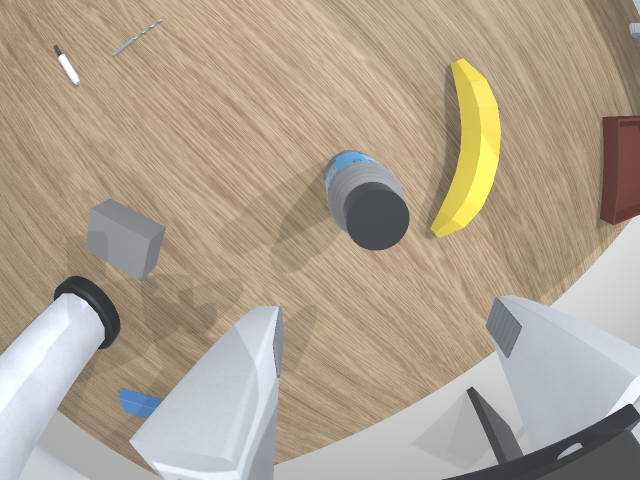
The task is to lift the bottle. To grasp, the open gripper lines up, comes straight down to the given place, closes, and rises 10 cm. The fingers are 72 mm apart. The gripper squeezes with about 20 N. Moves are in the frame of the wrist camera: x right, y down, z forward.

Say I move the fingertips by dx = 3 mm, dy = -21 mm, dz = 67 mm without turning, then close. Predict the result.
It slips out as the fingers close.

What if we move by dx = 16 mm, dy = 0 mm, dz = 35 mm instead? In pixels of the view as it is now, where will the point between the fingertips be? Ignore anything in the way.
(411, 298)

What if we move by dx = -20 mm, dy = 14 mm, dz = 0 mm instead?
(332, 362)
